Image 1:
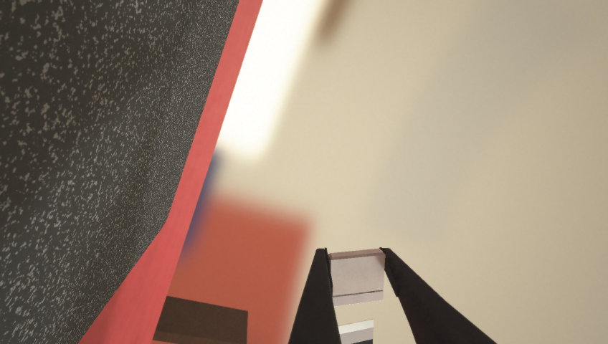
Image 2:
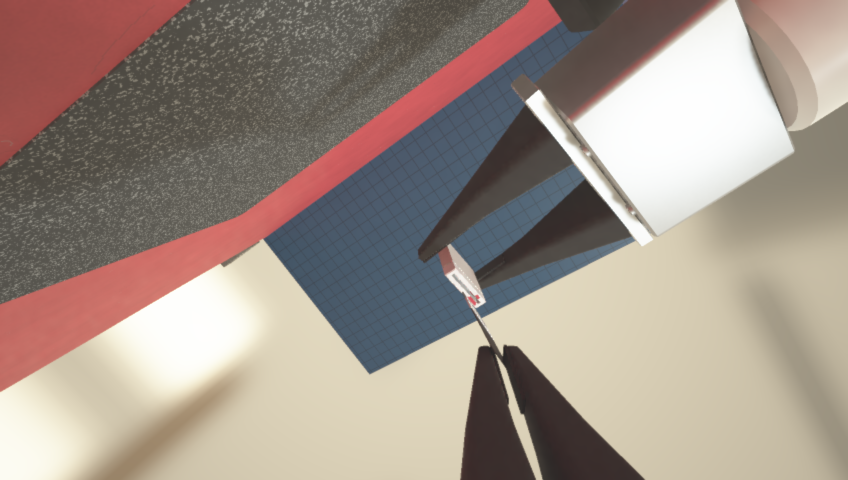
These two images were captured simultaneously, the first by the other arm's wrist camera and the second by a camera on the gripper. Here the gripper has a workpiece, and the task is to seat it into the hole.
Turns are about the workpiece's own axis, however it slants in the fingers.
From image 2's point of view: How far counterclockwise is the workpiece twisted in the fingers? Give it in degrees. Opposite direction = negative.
30
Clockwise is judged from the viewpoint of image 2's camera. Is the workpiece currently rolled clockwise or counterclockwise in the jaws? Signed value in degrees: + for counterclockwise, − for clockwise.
30
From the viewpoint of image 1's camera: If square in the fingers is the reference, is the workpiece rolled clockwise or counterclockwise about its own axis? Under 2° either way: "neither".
clockwise
